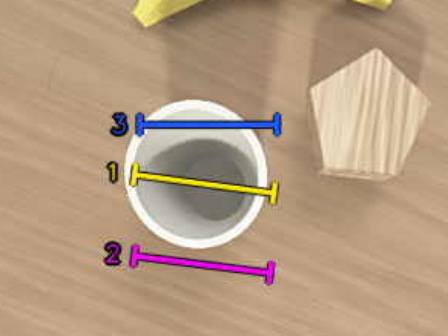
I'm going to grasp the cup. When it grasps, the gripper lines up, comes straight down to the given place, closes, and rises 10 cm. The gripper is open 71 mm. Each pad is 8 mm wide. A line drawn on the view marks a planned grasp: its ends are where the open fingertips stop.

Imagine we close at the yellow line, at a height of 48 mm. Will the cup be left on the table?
No.
